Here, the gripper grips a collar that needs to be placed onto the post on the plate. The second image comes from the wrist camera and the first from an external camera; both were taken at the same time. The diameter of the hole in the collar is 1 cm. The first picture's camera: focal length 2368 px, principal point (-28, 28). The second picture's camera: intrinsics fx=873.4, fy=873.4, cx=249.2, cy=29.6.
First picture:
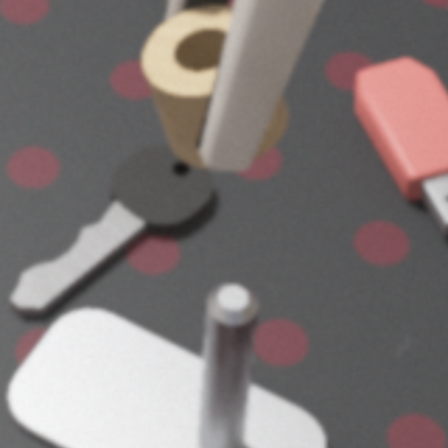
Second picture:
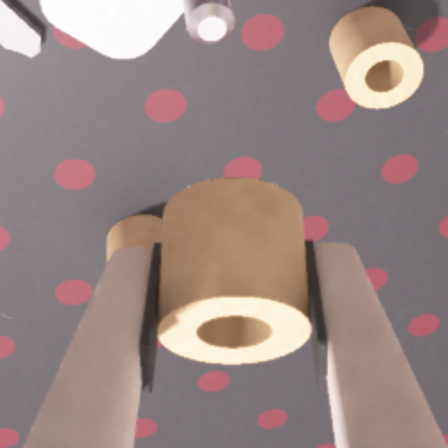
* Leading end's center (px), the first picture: (228, 125)
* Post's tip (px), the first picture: (233, 297)
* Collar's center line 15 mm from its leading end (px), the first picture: (207, 60)
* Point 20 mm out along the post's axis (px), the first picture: (239, 228)
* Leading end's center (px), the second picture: (233, 214)
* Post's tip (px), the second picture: (212, 29)
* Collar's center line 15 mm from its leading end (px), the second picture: (234, 313)
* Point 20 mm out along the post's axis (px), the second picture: (225, 93)
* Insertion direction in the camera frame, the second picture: [-0.15, -0.53, 0.83]
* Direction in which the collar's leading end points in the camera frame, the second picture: [-0.02, -0.73, 0.68]
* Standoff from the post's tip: 45.4 mm
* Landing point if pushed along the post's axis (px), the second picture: (200, 42)
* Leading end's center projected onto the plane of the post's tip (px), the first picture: (215, 289)
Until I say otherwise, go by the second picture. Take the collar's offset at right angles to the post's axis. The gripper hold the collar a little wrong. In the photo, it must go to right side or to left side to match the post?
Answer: Right side
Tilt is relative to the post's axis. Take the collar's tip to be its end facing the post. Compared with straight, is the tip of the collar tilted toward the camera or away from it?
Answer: The tip is tilted 13° toward the camera.
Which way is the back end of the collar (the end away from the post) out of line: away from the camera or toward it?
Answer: Away from the camera
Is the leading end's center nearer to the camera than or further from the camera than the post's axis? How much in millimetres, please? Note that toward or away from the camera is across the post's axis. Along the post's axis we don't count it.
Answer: Further, 2.5 mm
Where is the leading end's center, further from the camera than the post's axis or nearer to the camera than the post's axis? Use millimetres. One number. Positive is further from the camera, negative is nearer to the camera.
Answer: 2.5
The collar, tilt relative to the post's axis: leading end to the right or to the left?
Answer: Right
